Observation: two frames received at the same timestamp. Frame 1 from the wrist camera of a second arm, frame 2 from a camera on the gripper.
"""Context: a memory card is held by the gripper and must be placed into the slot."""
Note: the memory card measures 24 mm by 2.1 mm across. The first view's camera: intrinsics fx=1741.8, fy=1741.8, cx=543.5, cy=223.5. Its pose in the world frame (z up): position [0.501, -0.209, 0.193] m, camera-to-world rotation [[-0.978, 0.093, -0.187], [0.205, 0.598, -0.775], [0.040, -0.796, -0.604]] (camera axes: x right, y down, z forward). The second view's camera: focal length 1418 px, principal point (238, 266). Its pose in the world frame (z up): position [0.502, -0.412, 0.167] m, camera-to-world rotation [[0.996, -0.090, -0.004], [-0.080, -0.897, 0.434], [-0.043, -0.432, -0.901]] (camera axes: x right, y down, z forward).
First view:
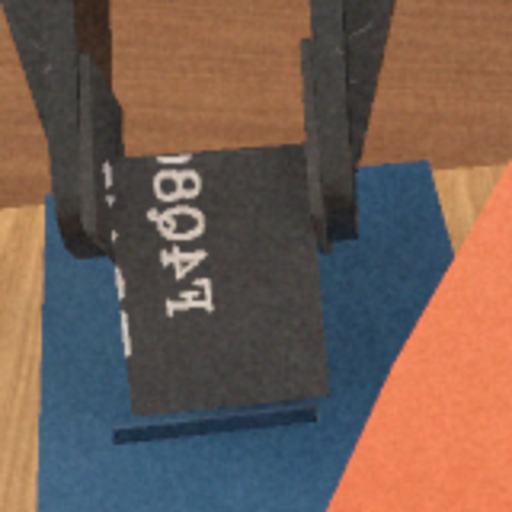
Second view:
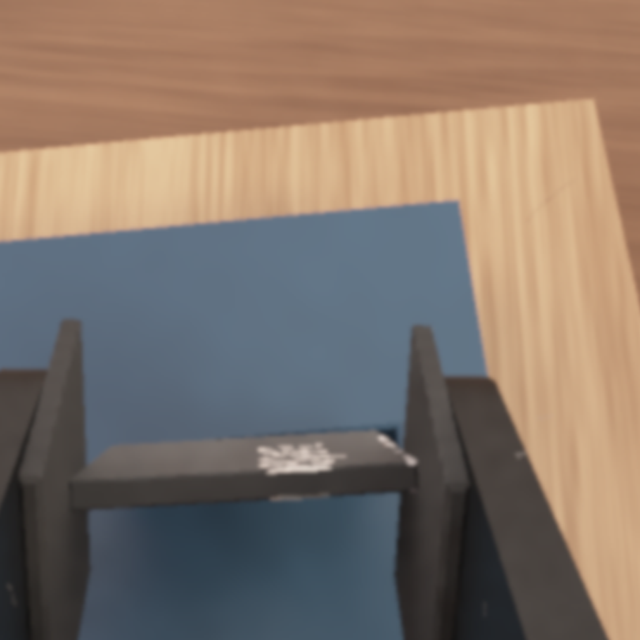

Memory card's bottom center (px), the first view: (231, 404)
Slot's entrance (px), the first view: (216, 423)
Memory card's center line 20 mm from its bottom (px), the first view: (216, 249)
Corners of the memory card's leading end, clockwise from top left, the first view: (133, 411), (328, 391), (329, 397), (132, 417)
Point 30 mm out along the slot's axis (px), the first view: (197, 232)
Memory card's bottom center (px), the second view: (244, 449)
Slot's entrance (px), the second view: (267, 452)
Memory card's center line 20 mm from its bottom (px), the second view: (244, 470)
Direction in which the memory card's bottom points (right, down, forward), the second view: [0.01, 0.05, 1.00]
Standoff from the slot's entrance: 2.6 mm
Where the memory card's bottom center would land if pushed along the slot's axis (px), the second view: (245, 458)
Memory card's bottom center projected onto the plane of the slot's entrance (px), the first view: (233, 419)

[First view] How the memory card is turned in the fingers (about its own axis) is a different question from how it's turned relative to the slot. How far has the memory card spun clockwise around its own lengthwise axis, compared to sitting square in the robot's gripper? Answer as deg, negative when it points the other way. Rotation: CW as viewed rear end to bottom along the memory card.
-4

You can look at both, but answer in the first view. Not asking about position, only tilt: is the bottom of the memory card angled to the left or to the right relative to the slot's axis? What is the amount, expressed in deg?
0 degrees

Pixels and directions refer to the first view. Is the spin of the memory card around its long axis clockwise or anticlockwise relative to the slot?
Clockwise

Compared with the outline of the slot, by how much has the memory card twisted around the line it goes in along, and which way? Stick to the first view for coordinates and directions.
Clockwise, 2°.

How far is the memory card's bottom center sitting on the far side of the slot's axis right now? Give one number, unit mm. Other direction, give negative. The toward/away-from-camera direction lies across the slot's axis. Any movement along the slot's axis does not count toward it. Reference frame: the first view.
0.4

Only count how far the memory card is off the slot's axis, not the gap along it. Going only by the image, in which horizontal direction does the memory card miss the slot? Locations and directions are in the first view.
Rightward

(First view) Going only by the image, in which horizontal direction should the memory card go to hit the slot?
Leftward

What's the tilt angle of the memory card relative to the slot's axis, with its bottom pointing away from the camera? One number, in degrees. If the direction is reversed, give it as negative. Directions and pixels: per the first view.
-23
